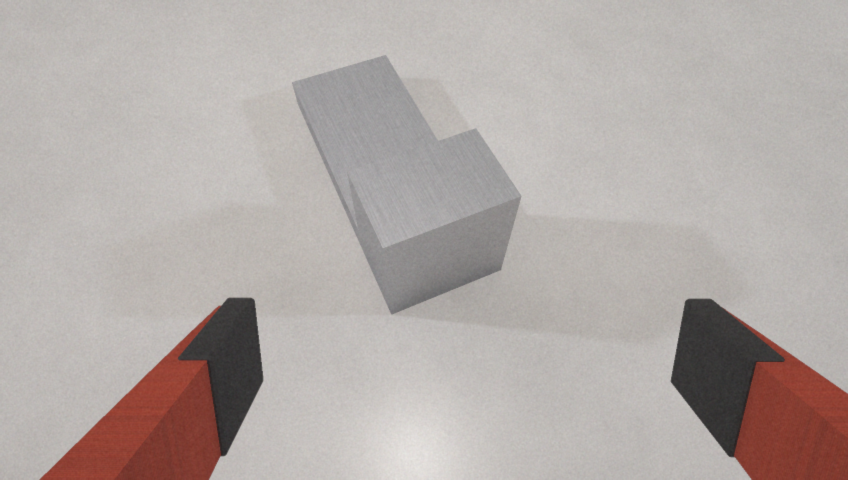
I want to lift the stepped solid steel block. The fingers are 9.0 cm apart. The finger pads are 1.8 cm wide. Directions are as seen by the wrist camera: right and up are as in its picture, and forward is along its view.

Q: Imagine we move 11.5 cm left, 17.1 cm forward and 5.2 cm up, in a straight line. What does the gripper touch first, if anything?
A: The stepped solid steel block

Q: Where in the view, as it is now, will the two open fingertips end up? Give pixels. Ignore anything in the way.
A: [148, 184] and [313, 184]

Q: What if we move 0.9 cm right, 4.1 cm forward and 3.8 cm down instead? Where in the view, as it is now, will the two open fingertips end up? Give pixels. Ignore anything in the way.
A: [336, 440] and [640, 440]

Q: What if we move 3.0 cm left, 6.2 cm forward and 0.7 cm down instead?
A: [228, 325] and [495, 326]
